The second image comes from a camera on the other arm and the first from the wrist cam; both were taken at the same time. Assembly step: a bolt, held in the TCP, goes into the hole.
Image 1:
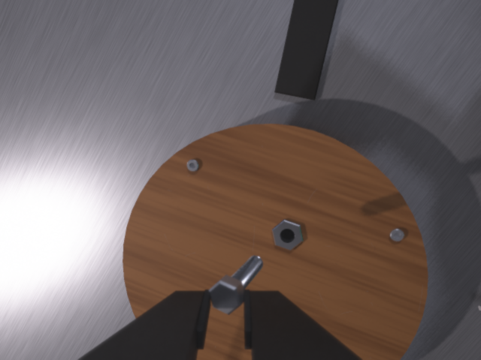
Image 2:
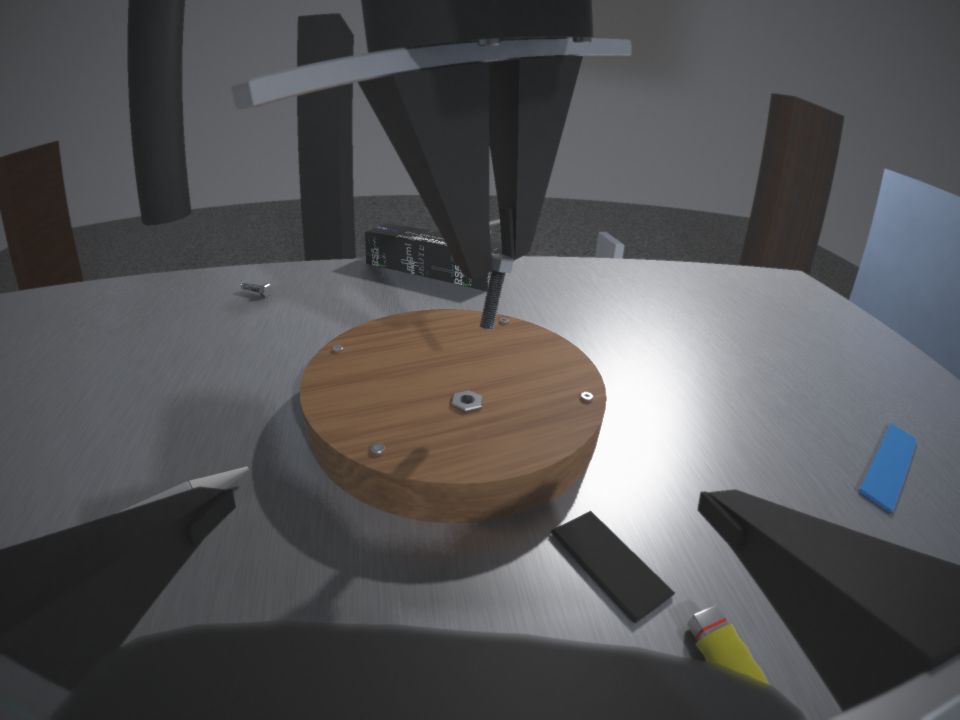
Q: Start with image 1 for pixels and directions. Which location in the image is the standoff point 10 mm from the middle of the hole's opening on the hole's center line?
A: (285, 244)

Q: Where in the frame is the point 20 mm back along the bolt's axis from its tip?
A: (230, 290)

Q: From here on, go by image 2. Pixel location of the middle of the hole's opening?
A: (467, 399)

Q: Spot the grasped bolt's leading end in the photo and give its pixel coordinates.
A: (486, 327)

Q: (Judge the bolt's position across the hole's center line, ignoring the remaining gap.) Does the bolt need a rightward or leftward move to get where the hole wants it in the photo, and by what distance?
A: Leftward, 5.1 mm

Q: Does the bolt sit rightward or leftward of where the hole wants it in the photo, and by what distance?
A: Rightward, 5.1 mm

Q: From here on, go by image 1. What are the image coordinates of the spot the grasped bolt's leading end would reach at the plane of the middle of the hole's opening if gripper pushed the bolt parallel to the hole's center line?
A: (265, 237)

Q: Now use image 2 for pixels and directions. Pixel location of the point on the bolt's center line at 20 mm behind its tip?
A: (498, 269)

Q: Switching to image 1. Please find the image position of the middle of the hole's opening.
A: (287, 235)

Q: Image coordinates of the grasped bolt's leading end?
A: (255, 262)

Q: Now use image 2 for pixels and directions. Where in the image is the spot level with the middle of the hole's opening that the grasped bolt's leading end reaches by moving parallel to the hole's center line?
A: (482, 389)

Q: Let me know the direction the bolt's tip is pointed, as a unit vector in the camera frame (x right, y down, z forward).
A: [-0.19, 0.90, 0.38]

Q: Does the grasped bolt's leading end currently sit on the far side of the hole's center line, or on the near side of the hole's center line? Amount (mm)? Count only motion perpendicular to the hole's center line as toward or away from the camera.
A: far side, 6.6 mm

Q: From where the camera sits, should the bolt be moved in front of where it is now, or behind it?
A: in front

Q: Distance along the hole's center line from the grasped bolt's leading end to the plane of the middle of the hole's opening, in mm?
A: 25.0 mm

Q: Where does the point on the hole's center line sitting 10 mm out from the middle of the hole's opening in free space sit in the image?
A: (468, 375)

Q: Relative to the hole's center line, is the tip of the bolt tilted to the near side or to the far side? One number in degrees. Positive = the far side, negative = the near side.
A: -7.6

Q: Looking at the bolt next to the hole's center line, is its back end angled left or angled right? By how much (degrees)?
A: right, 7.9 deg

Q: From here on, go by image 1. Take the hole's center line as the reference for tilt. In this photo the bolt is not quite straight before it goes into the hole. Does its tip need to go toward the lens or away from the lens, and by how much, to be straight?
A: Away from the lens, 2.6°
